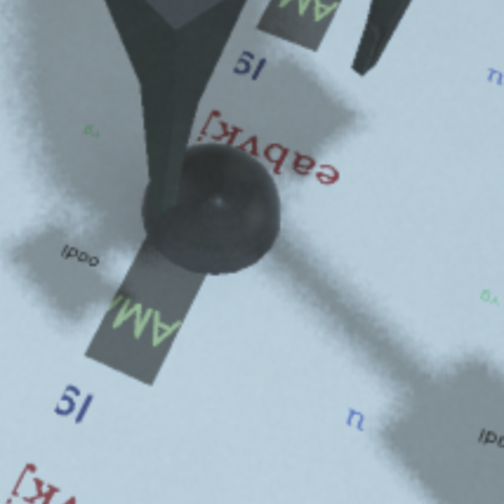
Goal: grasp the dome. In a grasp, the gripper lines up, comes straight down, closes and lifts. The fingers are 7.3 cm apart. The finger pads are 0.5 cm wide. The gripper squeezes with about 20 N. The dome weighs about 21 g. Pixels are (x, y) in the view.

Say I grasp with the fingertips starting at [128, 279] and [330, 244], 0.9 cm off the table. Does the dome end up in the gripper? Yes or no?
No
